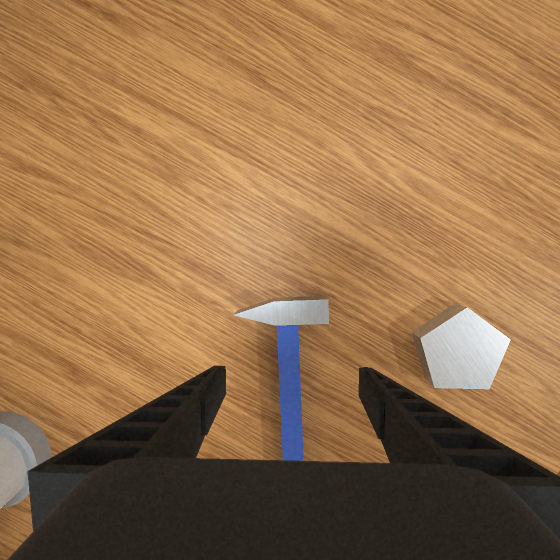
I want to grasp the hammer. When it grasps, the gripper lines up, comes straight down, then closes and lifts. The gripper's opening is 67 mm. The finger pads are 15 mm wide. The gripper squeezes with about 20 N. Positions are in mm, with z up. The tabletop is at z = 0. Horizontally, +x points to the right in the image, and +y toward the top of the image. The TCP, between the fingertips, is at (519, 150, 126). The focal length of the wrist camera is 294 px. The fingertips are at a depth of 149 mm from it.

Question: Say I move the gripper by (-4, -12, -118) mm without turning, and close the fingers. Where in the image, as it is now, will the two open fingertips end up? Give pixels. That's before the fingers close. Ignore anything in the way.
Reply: (250, 336) and (324, 336)

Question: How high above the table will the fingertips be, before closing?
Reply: 9 mm

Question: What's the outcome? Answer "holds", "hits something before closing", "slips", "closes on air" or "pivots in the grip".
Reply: holds

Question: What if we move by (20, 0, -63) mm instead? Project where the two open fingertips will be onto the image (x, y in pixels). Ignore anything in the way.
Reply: (273, 342) and (366, 343)

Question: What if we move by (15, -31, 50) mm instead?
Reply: (239, 527) and (435, 534)

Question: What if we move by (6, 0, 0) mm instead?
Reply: (238, 379) and (371, 381)

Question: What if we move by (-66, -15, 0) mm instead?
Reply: (102, 405) and (228, 407)
